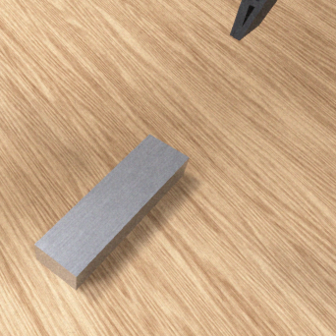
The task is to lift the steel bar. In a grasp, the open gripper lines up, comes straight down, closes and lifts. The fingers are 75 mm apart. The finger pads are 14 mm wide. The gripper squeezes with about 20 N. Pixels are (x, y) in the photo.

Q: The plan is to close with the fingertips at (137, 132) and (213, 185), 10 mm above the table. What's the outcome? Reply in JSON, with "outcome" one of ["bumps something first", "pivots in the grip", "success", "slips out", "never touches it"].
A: {"outcome": "pivots in the grip"}
